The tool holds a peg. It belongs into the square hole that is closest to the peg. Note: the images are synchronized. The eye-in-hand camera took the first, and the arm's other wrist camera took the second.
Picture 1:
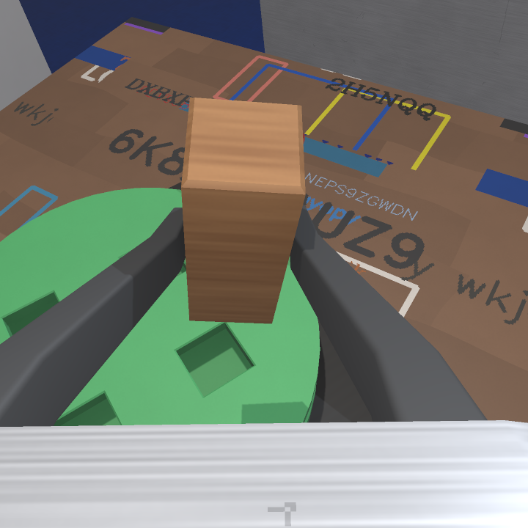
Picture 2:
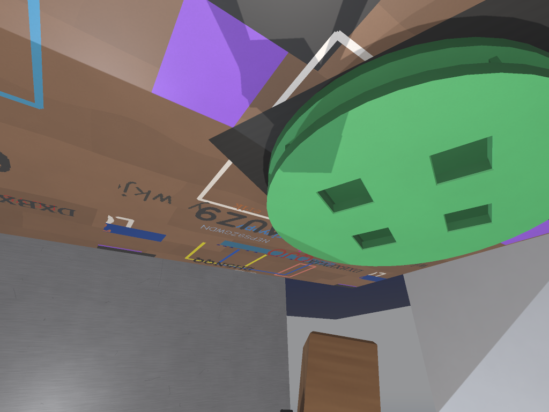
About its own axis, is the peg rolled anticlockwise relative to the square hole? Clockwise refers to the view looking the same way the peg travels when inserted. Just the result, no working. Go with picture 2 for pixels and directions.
No
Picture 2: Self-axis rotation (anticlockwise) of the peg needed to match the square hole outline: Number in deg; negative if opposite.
33
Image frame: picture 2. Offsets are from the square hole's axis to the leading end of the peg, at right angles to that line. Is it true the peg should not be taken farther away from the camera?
No
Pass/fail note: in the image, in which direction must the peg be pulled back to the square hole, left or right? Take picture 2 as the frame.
Right
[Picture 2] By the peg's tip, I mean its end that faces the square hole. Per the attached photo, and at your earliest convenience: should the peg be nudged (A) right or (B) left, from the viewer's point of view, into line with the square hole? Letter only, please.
A
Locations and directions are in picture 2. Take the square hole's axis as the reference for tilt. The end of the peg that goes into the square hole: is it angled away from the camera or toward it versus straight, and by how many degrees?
Away from the camera, 5°
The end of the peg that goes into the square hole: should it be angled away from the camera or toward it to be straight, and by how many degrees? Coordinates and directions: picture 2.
Toward the camera, 5°
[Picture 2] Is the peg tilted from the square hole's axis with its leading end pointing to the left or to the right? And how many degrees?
6° right
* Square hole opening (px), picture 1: (214, 357)
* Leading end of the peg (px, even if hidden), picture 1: (232, 287)
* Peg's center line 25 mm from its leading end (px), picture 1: (235, 247)
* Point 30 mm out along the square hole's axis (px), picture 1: (206, 329)
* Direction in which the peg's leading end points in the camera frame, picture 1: [-0.10, 0.50, 0.86]
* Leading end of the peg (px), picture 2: (336, 342)
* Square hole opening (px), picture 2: (346, 197)
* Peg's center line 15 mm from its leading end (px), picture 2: (335, 383)
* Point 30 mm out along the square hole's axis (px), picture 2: (351, 240)
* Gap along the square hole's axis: 86 mm
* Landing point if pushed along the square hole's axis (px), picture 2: (324, 183)
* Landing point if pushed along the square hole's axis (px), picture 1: (247, 383)
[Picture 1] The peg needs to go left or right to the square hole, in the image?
Left
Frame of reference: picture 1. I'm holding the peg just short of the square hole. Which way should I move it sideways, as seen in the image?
Left.
